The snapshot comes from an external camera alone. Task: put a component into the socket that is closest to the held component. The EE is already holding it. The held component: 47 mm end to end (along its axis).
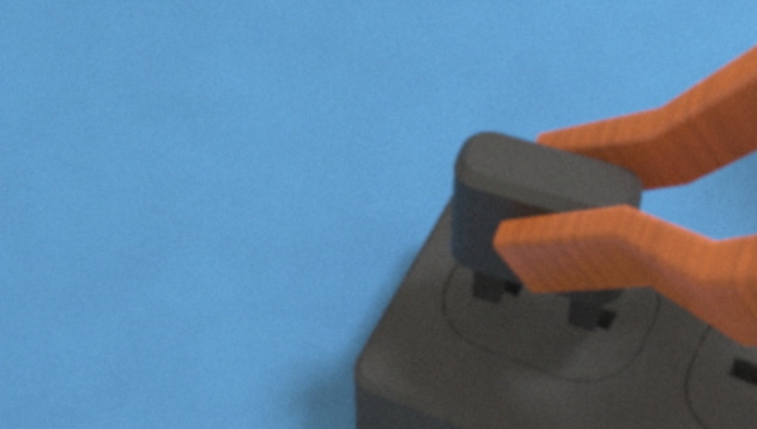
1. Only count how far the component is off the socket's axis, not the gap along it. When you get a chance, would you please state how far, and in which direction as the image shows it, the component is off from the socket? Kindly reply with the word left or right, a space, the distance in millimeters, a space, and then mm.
left 3 mm

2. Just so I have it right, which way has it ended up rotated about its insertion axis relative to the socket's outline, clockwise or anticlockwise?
Anticlockwise

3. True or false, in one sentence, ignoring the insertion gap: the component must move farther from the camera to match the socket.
True, it must move farther from the camera.

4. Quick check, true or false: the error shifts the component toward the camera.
True

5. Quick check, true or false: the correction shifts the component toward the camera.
False

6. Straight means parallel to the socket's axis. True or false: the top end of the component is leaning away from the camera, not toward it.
True
